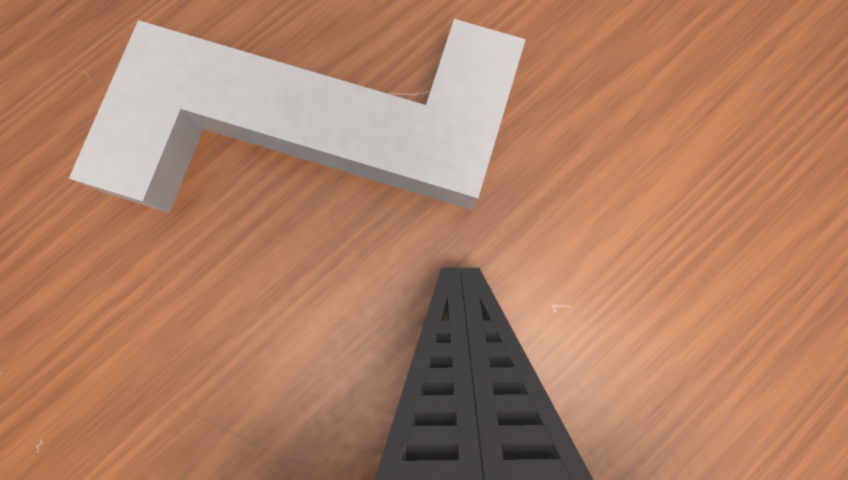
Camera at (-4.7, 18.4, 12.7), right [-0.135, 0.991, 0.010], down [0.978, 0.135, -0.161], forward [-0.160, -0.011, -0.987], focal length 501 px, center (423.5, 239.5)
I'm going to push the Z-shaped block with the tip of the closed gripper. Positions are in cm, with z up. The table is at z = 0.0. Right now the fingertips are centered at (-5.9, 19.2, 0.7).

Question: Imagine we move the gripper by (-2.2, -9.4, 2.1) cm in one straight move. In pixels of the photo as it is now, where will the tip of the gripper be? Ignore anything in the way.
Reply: (35, 100)

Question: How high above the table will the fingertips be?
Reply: 2.7 cm

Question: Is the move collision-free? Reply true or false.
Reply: true
